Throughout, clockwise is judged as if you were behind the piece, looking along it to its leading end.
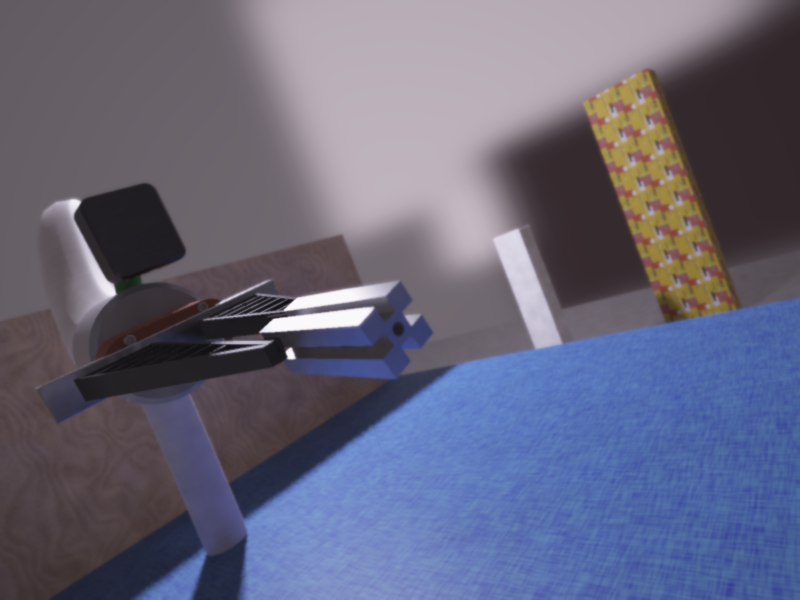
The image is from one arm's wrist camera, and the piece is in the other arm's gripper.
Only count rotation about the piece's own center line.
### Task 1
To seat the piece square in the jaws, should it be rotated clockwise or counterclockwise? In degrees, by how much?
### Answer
13° counterclockwise
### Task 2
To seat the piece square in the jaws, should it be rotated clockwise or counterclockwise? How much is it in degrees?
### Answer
13° counterclockwise
